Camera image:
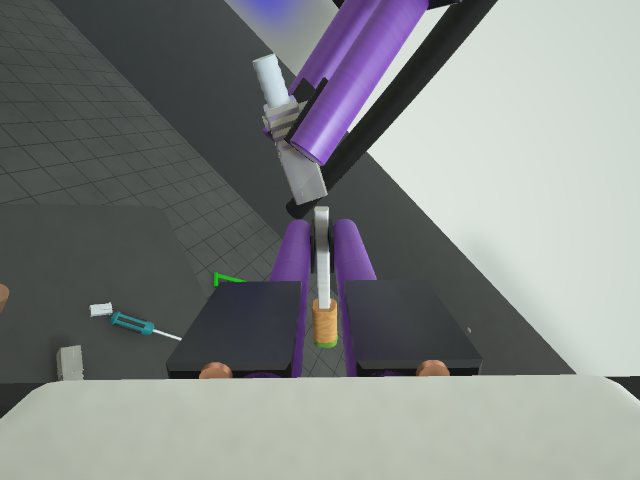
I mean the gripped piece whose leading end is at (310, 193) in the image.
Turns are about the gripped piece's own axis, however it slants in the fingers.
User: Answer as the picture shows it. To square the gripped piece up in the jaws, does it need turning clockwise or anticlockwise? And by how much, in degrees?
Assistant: anticlockwise, 20°
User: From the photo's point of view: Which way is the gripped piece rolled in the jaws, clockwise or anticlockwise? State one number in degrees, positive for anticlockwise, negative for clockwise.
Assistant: -20
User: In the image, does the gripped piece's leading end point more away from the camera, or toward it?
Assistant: away
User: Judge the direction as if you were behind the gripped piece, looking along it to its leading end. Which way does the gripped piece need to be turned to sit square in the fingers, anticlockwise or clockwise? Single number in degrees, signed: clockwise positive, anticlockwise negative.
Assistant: -20
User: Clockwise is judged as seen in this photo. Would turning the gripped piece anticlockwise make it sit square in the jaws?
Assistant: yes
